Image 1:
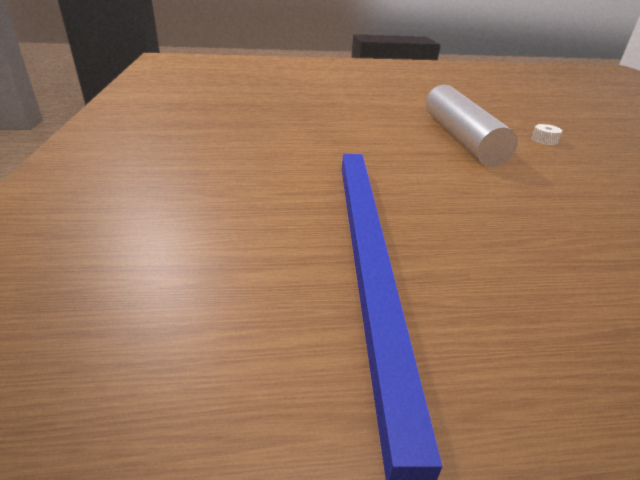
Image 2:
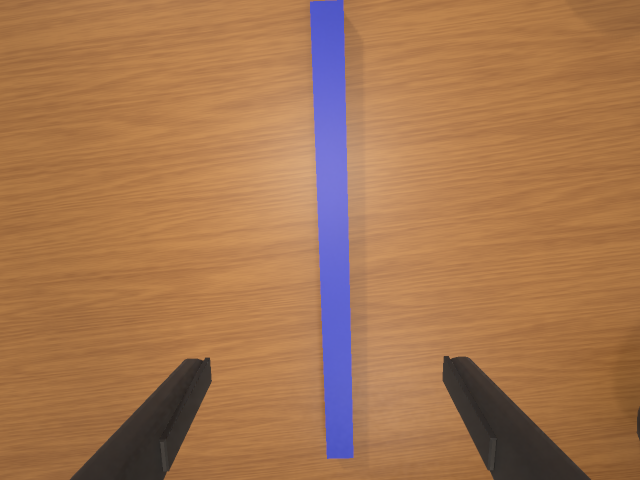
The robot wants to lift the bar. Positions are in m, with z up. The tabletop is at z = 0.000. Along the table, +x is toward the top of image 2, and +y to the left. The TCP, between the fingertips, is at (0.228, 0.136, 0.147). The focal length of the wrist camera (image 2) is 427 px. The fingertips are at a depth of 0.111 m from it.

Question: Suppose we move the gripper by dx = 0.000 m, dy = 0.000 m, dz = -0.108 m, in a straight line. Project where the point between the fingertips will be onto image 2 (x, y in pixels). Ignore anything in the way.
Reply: (325, 259)

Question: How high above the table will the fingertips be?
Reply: 0.039 m

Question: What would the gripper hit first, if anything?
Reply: Nothing

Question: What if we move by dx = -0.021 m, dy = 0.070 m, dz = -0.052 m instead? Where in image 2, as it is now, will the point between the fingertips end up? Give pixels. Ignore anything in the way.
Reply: (147, 347)

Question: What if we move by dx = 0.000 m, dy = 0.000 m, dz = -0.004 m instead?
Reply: (326, 360)
